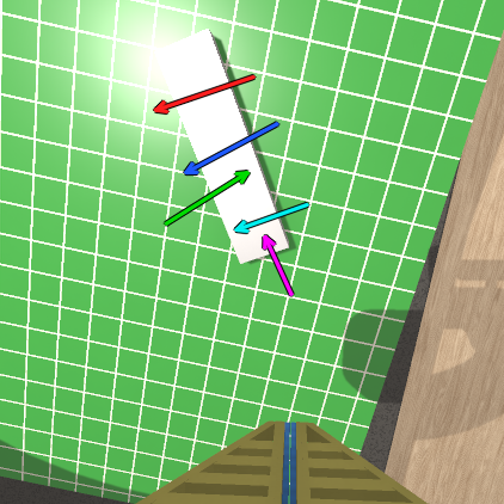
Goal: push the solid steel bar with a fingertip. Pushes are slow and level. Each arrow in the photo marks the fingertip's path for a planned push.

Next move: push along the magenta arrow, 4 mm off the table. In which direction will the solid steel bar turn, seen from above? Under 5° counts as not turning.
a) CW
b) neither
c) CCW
b
